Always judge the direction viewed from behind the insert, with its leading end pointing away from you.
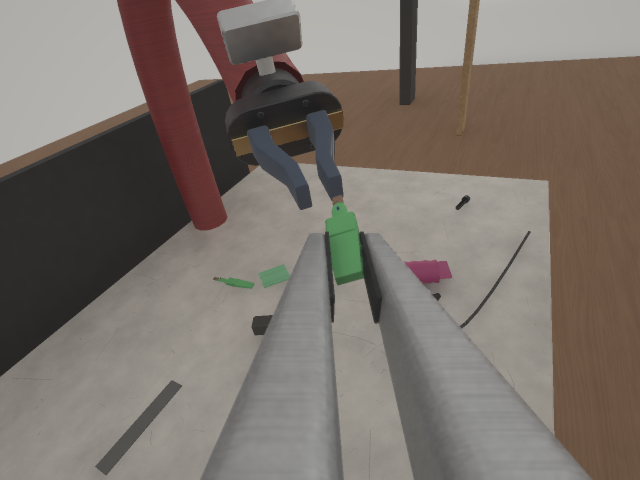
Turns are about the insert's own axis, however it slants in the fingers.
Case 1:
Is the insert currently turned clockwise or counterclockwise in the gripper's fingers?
counterclockwise
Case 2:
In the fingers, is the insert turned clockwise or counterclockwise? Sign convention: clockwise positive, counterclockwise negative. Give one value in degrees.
-20
